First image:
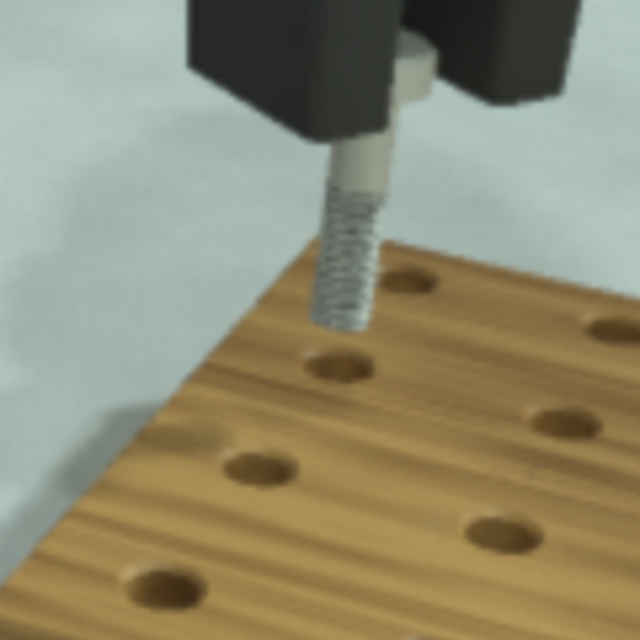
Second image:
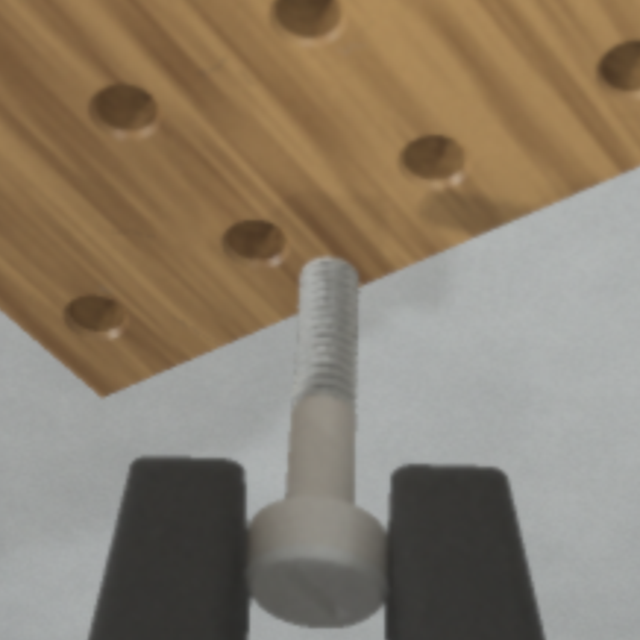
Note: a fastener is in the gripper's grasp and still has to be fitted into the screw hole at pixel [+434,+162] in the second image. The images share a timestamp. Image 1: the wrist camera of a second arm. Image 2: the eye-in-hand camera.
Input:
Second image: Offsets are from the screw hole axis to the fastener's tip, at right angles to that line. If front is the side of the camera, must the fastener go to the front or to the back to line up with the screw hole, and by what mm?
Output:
To the front, 3.3 mm.
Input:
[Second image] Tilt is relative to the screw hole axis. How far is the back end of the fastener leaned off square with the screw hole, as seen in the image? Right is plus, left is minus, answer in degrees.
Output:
-2°
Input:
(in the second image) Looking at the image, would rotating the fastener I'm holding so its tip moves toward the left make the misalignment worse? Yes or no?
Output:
No
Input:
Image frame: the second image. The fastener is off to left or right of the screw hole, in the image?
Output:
Left
